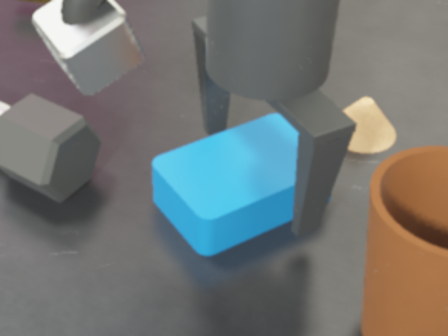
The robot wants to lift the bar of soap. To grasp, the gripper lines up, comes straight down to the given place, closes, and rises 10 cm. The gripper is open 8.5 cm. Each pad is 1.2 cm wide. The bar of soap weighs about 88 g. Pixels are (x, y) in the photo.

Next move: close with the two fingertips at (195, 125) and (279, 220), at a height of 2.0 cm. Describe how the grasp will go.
It's held firmly, and lifts cleanly.
